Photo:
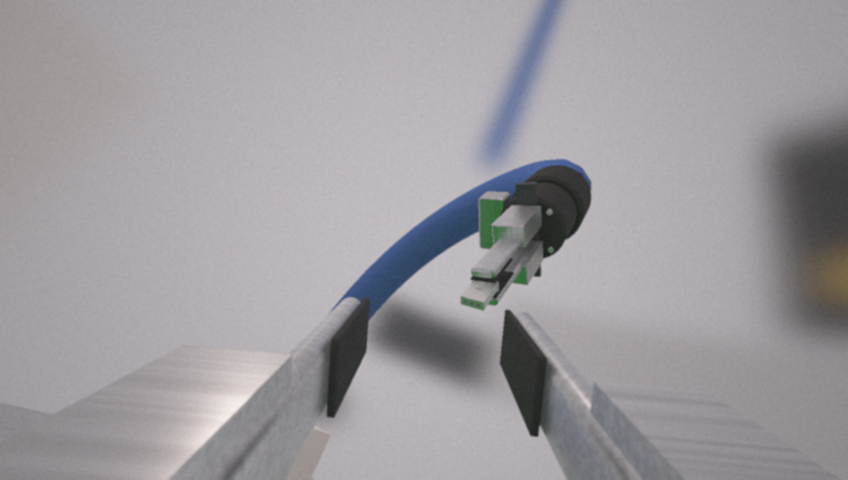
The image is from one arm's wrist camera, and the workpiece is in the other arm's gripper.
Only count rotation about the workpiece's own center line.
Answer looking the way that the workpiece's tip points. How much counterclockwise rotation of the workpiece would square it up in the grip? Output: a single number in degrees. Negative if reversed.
-7.5

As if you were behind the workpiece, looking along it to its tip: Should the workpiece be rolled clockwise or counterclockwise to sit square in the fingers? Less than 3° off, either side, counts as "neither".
Clockwise
